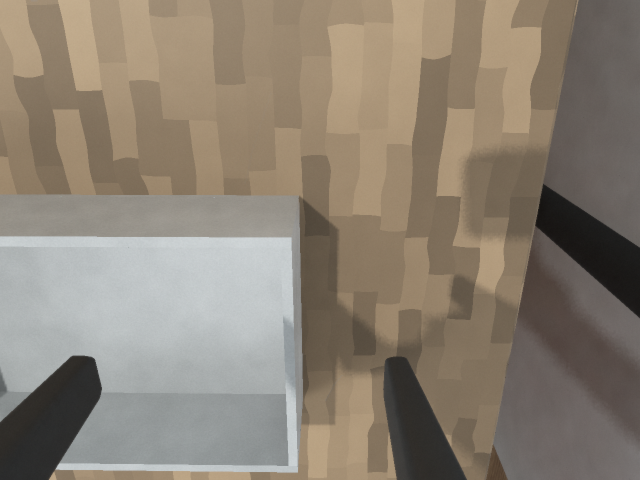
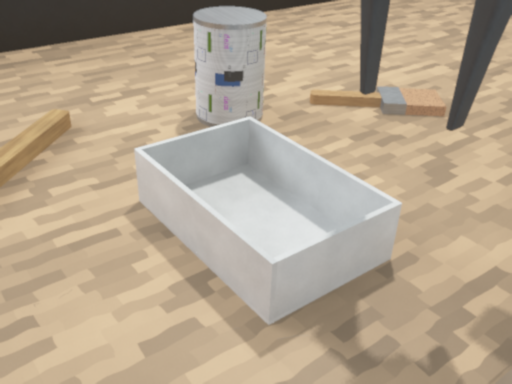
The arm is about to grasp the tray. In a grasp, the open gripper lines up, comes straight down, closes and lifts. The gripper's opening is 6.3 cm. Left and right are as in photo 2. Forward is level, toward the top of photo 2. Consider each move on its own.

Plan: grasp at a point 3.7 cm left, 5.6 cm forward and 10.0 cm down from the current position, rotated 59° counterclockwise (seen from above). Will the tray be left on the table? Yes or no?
No

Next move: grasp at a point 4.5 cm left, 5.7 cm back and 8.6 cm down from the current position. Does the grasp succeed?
Yes

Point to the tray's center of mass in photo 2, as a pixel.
(257, 209)

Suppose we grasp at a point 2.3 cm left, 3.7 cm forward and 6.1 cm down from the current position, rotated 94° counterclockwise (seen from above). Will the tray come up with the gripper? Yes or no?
No

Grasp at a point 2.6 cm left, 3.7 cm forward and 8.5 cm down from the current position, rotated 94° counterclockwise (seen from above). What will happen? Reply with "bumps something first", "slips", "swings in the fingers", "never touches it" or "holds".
holds

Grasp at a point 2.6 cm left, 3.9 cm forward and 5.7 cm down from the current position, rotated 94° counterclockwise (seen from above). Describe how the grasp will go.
The fingers miss it, and close on air.
